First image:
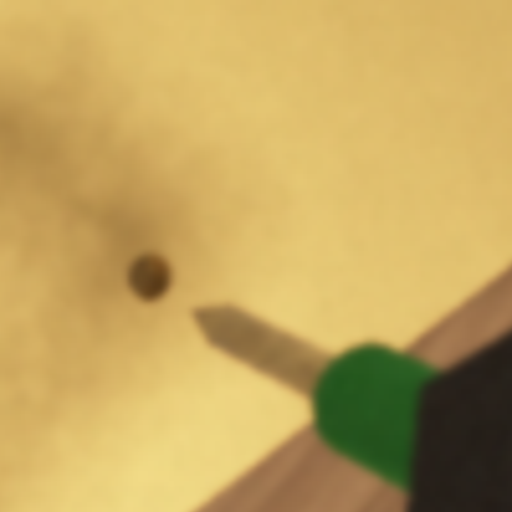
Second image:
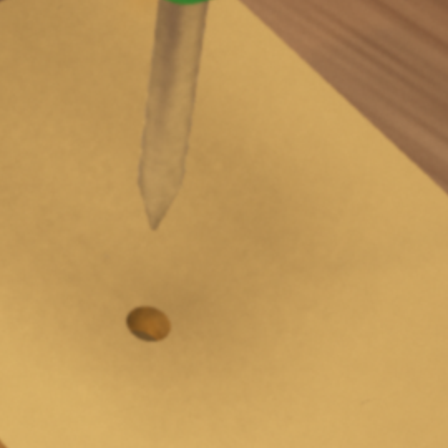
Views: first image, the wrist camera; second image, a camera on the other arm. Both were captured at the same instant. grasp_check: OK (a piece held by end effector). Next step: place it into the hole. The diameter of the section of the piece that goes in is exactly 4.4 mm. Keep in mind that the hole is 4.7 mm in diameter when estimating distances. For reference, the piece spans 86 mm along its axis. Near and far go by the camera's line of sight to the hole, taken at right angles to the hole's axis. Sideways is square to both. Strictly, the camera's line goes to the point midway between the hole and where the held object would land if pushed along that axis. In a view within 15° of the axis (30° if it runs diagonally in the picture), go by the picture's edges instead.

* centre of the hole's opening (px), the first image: (150, 277)
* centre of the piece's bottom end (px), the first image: (194, 311)
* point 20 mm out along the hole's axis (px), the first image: (253, 289)
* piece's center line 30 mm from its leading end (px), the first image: (350, 391)
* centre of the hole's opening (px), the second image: (148, 323)
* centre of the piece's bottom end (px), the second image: (153, 228)
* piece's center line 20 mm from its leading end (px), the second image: (173, 74)
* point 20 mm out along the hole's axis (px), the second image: (199, 194)
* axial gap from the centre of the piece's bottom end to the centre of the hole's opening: 12.8 mm
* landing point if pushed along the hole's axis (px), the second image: (123, 309)
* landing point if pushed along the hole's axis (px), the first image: (131, 302)

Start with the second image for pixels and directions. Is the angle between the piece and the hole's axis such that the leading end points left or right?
right

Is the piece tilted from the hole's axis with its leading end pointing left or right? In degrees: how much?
right, 9°

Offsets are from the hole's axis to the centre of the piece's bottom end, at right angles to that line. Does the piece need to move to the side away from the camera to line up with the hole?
No

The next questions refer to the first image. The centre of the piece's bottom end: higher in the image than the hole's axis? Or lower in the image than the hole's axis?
lower

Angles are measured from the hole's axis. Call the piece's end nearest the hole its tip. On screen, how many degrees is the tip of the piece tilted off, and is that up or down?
9°, up

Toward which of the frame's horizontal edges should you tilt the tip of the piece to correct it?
Toward the bottom edge
